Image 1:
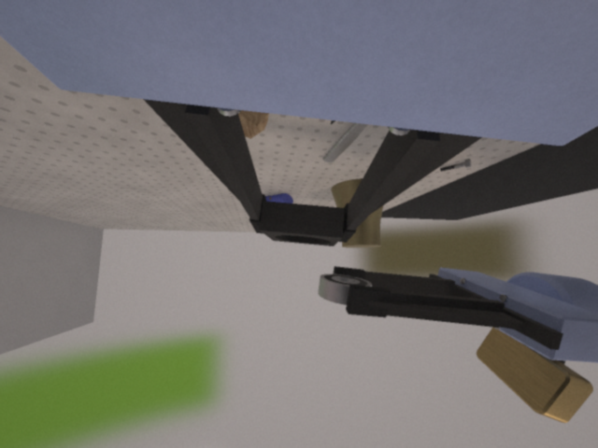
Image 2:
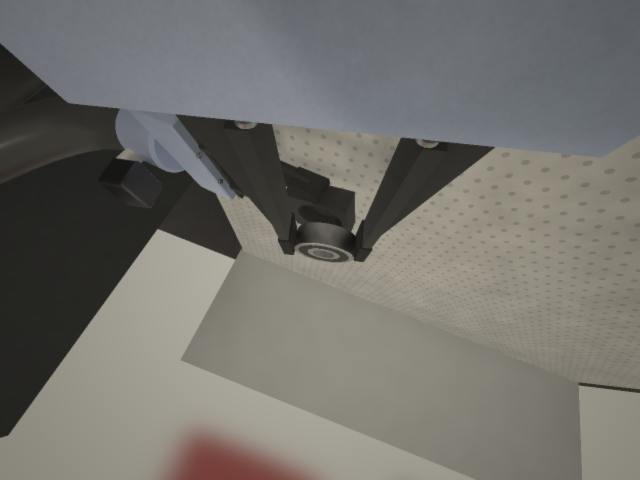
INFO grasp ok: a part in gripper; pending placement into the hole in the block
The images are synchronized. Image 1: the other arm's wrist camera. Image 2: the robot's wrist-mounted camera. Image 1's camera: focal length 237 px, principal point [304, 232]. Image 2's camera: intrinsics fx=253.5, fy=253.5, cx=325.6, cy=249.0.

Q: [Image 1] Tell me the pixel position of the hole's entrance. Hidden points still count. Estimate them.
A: [302, 240]
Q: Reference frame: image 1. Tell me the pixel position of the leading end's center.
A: [345, 279]
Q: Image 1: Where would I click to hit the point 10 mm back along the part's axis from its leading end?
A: [343, 294]
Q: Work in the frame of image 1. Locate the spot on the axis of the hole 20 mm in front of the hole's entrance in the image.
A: [299, 272]
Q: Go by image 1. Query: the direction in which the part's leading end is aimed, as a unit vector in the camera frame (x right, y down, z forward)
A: [0.12, -0.99, -0.03]
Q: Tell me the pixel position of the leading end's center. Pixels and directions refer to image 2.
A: [327, 235]
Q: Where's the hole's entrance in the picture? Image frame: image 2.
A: [320, 218]
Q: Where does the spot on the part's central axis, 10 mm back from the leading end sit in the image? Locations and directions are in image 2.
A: [324, 251]
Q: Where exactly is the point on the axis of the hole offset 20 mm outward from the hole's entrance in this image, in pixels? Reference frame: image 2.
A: [310, 242]
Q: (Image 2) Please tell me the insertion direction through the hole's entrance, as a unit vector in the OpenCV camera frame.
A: [0.35, -0.89, 0.29]
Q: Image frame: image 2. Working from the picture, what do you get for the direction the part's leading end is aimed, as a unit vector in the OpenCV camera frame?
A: [0.18, -0.94, 0.29]
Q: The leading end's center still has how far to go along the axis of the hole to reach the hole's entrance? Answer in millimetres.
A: 22 mm
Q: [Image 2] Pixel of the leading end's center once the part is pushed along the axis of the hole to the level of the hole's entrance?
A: [339, 203]
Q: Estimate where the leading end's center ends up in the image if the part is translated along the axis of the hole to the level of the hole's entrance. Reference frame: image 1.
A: [347, 247]
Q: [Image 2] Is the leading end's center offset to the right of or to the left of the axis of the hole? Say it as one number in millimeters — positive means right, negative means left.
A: 8
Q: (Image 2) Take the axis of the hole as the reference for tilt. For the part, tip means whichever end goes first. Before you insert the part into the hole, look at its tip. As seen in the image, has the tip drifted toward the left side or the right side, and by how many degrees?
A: The left side, 10 degrees
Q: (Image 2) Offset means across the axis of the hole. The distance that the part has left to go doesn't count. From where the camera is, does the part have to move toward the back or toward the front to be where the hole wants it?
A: back
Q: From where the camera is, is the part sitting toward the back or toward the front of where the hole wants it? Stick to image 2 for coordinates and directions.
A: front
